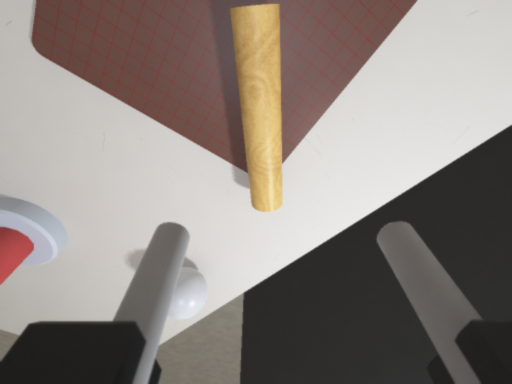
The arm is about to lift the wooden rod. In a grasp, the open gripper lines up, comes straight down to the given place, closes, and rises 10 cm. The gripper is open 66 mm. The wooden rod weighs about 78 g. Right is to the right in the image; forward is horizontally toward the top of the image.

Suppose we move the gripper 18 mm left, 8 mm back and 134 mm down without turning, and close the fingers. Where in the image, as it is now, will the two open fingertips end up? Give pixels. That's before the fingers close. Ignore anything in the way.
(205, 123) and (285, 123)

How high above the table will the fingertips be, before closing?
19 mm

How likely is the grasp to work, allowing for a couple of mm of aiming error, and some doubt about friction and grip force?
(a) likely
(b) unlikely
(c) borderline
c
